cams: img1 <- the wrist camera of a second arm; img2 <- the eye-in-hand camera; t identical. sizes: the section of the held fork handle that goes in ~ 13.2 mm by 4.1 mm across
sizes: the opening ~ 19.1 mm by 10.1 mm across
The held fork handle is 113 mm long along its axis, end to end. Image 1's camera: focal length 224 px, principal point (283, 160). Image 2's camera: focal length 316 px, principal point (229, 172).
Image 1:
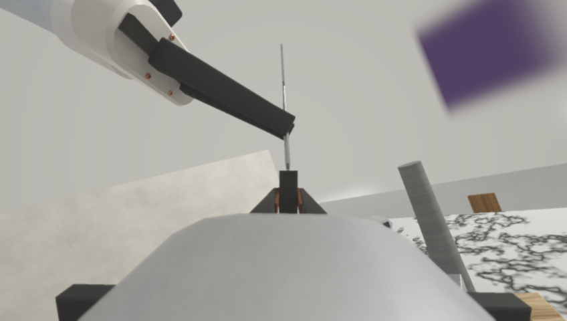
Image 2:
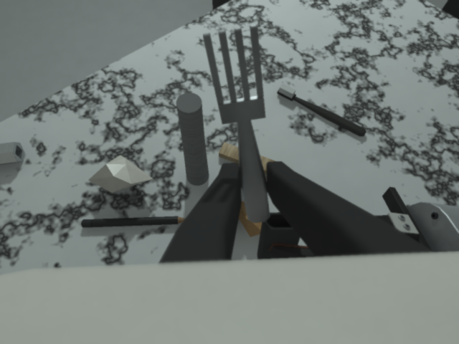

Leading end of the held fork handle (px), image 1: (288, 169)
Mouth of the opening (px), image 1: (288, 170)
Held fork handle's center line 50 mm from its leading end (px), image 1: (285, 113)
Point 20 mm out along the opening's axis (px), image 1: (288, 144)
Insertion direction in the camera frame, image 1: [-0.01, 1.00, -0.06]
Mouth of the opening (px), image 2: (282, 220)
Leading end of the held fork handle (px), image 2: (259, 220)
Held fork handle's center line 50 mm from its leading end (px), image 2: (250, 161)
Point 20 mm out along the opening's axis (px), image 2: (287, 198)
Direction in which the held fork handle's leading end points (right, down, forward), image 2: [0.16, 0.68, 0.72]
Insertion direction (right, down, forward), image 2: [-0.03, 0.73, 0.68]
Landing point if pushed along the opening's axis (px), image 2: (259, 221)
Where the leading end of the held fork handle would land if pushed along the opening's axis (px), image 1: (288, 170)
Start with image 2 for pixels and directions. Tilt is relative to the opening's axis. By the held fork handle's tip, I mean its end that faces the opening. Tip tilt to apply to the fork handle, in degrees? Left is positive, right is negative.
+9°
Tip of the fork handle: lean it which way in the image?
Left
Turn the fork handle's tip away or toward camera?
toward
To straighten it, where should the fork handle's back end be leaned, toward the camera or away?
It should be leaned away from the camera.
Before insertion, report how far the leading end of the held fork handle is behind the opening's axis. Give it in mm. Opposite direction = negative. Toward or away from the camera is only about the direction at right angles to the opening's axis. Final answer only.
-4
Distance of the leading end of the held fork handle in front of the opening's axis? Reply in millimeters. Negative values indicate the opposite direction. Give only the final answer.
+4
